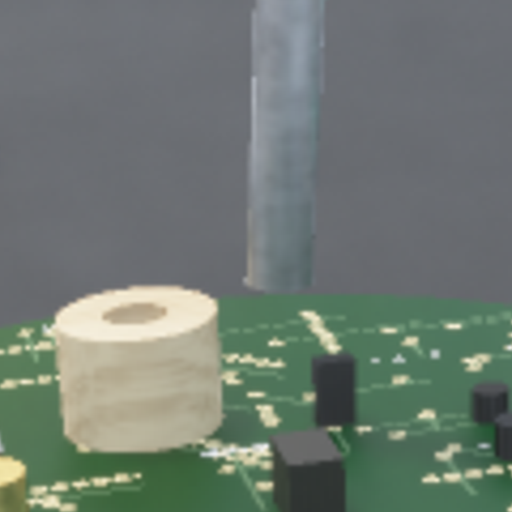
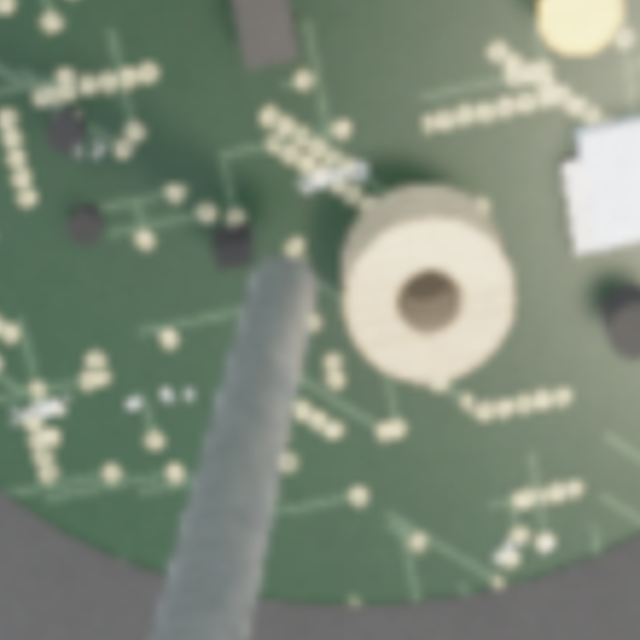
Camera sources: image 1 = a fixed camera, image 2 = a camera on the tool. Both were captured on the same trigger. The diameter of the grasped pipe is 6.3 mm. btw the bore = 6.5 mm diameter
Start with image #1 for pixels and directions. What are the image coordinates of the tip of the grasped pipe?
(279, 281)
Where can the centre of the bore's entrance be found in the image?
(135, 313)
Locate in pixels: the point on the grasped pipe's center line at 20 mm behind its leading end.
(287, 71)
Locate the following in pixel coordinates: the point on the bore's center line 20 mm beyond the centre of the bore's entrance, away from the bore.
(120, 110)
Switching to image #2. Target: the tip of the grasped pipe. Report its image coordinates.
(282, 287)
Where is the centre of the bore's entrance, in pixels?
(429, 301)
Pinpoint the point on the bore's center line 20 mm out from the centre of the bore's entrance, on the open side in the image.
(444, 375)
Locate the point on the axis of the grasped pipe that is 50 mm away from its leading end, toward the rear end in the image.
(233, 495)
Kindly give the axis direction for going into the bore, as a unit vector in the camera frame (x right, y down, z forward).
[0.04, -0.51, 0.86]
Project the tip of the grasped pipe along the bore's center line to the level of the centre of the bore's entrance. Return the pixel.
(282, 277)
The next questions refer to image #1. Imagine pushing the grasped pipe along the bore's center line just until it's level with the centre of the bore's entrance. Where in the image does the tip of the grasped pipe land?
(280, 311)
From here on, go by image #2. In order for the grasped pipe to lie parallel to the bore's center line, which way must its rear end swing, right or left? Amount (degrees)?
Right, 4°
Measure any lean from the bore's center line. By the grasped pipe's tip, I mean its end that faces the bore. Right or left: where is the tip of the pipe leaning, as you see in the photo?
right
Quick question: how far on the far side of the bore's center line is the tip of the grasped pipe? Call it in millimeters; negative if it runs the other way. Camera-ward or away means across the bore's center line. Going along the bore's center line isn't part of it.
-4
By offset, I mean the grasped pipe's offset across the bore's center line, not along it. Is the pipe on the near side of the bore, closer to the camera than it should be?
Yes
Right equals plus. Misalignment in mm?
-14 mm
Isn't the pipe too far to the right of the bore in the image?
No
